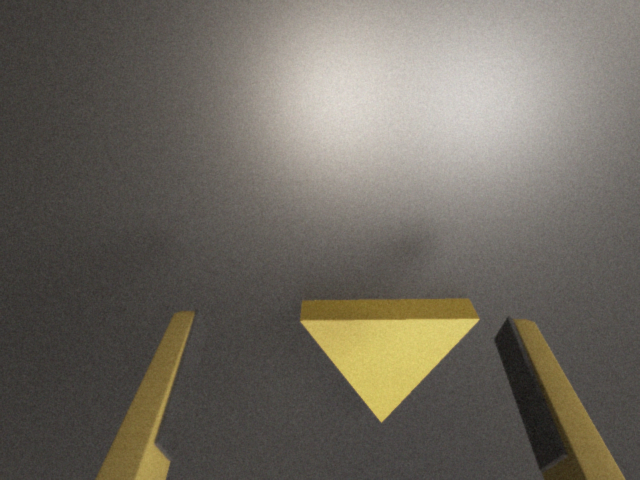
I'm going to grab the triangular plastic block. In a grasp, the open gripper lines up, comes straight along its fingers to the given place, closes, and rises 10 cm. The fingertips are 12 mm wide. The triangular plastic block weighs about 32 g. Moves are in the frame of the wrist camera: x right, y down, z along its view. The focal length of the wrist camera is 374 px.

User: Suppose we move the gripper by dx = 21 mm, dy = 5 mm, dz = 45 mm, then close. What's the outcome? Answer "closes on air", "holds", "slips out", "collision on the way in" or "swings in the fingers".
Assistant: holds

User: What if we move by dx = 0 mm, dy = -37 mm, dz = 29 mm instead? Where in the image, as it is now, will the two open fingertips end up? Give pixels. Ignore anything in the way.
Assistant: (227, 208) and (463, 213)

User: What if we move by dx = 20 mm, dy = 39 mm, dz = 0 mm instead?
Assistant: (270, 445) and (566, 454)
